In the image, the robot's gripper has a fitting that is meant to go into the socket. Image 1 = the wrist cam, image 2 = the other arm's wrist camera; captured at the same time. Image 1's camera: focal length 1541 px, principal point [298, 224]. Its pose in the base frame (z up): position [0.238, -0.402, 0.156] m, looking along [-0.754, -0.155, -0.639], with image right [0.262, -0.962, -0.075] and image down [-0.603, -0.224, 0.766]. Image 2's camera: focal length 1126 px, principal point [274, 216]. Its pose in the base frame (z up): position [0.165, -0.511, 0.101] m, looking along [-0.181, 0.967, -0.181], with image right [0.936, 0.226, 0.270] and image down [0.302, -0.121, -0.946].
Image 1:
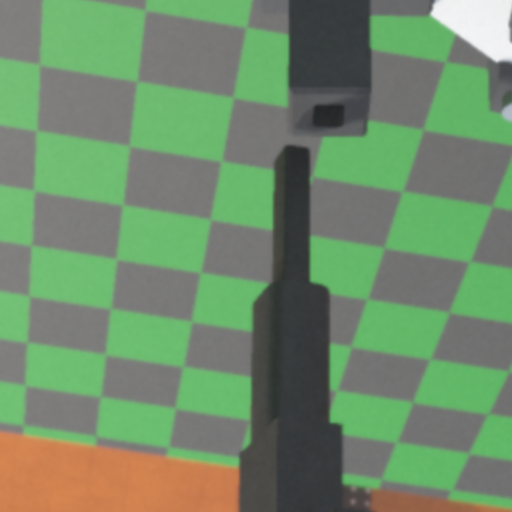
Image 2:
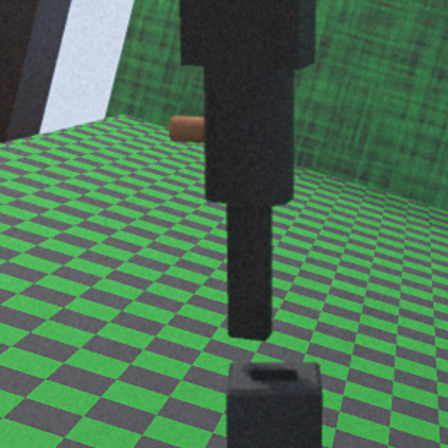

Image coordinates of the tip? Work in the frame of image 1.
[291, 154]

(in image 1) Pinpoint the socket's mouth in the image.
[328, 115]

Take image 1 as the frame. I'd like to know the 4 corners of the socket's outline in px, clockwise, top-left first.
[313, 103], [345, 104], [343, 127], [312, 127]

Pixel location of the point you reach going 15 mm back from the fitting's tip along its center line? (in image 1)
[290, 331]

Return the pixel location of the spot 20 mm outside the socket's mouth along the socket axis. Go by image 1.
[329, 354]

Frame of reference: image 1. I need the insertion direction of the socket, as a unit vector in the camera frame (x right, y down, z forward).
[0.01, -0.91, 0.41]

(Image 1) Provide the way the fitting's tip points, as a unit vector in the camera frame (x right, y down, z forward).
[0.01, -0.91, 0.41]

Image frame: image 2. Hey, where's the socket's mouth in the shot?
[274, 374]

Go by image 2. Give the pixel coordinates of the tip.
[250, 335]

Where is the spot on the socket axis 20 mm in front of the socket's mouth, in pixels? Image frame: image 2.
[274, 142]

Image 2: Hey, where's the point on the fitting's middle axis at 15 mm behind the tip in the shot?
[249, 165]

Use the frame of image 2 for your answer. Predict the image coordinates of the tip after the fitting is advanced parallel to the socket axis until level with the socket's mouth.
[250, 361]

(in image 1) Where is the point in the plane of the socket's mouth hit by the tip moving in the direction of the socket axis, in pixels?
[292, 127]

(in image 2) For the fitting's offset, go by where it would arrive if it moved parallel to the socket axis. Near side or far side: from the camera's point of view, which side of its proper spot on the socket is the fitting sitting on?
Far side

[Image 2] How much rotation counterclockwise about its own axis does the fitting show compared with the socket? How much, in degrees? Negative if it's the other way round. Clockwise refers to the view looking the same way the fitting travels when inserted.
-17

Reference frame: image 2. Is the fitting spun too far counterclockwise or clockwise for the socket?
Clockwise

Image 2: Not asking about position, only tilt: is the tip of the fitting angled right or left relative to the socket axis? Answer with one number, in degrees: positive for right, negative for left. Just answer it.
0

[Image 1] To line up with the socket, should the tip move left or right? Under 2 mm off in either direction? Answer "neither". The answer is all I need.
right

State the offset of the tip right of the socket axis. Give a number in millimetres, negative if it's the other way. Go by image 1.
-2.9
